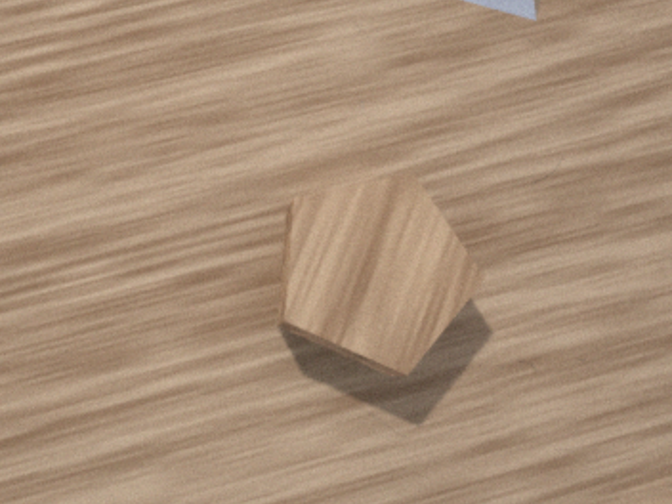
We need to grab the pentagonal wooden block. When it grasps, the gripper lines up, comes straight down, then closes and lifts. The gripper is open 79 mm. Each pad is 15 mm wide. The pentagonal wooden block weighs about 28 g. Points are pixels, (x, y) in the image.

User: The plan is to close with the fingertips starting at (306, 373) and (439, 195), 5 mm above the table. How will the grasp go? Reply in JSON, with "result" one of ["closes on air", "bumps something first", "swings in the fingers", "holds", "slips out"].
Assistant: {"result": "holds"}
